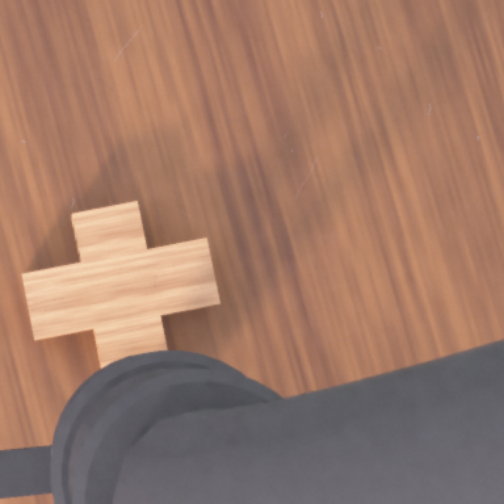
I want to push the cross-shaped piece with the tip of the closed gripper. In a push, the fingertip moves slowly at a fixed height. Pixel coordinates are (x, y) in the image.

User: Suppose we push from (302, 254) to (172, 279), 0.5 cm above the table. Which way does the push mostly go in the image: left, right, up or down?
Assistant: left

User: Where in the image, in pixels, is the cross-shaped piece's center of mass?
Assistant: (119, 289)

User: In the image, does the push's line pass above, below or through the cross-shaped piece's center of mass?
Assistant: Through it

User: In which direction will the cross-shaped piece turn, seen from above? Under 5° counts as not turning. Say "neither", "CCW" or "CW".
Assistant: neither
